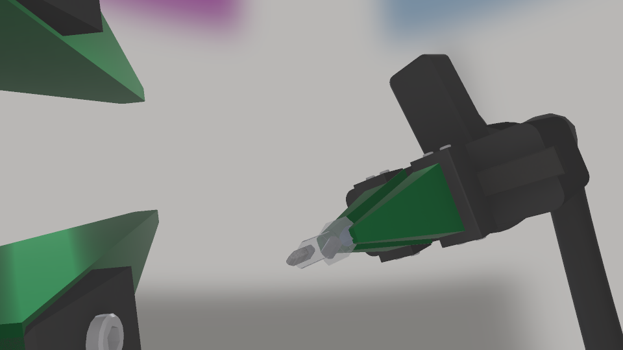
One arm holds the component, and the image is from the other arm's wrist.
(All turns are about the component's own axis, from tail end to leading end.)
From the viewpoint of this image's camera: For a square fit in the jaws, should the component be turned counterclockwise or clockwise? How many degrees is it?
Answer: Clockwise, 31°
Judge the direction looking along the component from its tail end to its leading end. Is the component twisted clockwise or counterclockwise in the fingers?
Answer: Clockwise
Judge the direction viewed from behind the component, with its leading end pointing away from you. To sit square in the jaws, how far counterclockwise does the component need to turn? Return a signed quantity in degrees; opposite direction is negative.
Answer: 31
